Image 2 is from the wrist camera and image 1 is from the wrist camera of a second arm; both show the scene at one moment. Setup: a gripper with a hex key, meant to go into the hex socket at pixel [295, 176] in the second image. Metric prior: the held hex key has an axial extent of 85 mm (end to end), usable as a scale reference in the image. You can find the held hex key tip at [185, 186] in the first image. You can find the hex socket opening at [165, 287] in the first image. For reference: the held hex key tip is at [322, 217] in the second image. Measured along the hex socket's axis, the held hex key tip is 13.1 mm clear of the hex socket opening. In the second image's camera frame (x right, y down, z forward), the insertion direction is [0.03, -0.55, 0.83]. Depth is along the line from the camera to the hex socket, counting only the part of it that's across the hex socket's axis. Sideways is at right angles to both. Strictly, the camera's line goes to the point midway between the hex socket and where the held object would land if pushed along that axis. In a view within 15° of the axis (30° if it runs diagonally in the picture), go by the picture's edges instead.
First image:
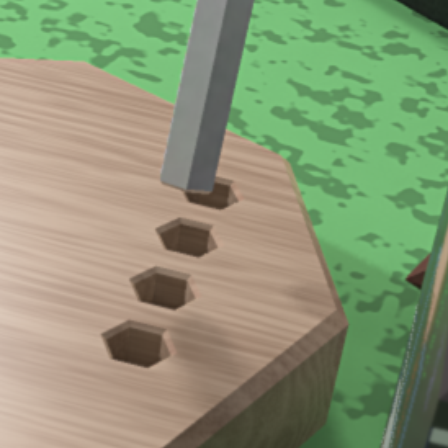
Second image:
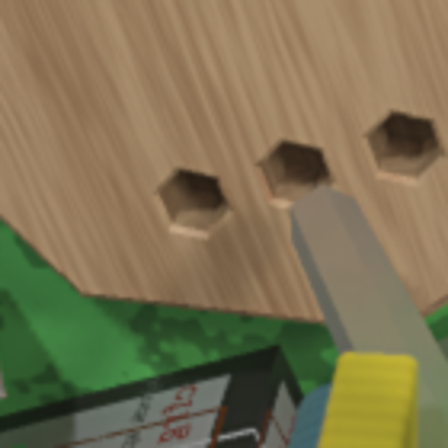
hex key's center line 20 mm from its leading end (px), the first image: [216, 39]
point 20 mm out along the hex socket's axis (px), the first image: [182, 162]
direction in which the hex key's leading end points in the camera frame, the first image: [-0.21, 0.93, 0.29]
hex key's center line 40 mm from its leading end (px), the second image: [413, 402]
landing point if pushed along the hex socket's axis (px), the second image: [339, 163]
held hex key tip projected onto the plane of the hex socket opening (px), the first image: [174, 265]

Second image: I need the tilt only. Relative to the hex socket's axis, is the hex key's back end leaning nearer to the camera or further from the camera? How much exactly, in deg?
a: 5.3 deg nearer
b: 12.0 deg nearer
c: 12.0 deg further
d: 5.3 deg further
b

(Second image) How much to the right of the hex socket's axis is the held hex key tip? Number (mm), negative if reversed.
4.3

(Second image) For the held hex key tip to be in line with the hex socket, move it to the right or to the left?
left

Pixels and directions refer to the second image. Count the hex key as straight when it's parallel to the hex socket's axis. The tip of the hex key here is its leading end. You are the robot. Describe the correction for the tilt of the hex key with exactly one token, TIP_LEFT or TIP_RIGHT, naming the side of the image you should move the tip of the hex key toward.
TIP_RIGHT

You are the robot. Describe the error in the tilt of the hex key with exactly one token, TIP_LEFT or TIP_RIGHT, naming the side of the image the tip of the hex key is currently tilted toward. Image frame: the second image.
TIP_LEFT

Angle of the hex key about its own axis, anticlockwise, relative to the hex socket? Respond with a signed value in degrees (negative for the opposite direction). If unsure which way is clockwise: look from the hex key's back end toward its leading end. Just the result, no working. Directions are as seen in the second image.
-18.6

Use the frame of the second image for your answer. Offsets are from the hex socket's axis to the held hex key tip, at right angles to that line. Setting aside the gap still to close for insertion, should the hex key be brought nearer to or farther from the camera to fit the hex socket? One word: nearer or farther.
farther

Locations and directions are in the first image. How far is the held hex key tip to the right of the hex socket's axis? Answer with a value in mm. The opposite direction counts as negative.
0.8
